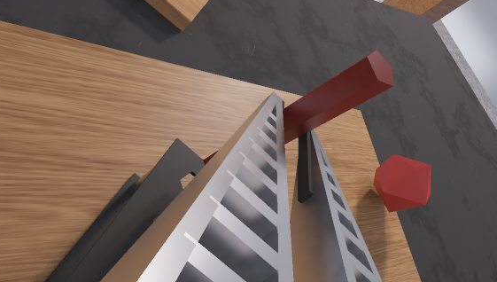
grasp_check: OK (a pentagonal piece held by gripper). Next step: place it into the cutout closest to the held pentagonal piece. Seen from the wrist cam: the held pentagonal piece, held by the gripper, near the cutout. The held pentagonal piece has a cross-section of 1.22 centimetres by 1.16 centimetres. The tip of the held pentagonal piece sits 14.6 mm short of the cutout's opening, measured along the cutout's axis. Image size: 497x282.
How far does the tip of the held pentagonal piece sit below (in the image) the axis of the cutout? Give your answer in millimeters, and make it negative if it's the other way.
-1.9

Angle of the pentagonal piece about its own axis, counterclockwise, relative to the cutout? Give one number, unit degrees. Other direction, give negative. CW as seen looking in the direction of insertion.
-1

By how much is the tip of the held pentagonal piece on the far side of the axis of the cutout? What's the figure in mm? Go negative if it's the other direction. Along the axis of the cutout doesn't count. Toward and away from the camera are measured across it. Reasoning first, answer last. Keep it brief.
Tip at [215, 165], cutout at [193, 185]
Gap along the axis ≈ 14.6 mm
Pushed straight in, it lands at [198, 177]
Its miss has a component of 8.6 px away from the camera
Scale that way ≈ 1.82 px/mm
Offset = 8.6 / 1.82 = 4.7 mm
Final answer: 4.7

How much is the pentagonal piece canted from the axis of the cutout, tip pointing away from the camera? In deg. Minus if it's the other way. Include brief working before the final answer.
If it were straight, the pentagonal piece would be seen about 40° from end-on
It's seen about 35° from end-on
Its back end leans 40 - 35 = 5° toward the camera, so its tip points away from the camera
Final answer: 5

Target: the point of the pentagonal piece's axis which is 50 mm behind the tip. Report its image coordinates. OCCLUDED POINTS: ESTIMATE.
[285, 124]

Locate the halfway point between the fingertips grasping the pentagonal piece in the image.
[291, 116]

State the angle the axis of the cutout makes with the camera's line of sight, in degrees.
36°

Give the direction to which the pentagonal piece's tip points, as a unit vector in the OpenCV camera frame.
[-0.65, 0.44, 0.62]

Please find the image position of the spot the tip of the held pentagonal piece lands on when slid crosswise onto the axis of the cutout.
[210, 174]
